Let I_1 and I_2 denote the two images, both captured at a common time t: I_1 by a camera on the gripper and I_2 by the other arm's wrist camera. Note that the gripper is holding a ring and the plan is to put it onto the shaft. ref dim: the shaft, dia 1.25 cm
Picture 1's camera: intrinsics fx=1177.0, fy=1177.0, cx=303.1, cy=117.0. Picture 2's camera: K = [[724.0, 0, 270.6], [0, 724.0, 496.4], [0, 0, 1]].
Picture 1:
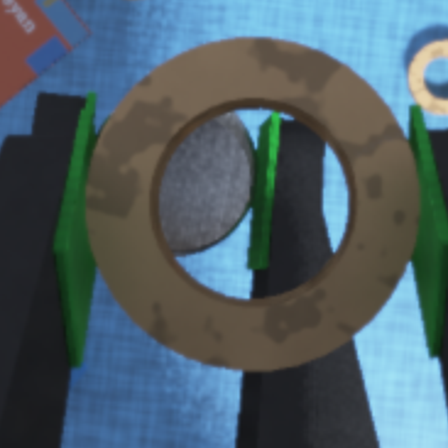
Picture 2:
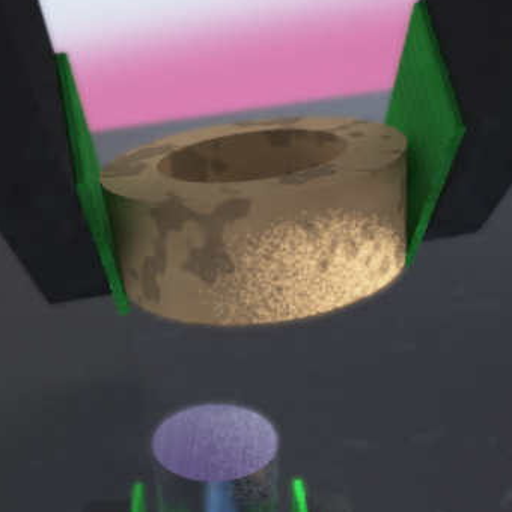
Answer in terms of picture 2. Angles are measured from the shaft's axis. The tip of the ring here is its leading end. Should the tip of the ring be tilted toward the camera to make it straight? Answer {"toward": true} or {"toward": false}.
{"toward": false}
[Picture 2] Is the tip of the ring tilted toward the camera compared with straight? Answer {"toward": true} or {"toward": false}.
{"toward": true}
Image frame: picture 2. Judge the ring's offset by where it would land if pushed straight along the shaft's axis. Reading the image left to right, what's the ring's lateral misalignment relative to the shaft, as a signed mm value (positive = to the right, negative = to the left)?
+5 mm
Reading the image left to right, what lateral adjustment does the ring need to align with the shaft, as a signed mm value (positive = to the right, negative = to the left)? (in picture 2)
-5 mm
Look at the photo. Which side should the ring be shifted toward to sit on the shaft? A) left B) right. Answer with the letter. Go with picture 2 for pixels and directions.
A
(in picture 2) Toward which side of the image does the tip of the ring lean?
Right
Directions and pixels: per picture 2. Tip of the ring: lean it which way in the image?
Left
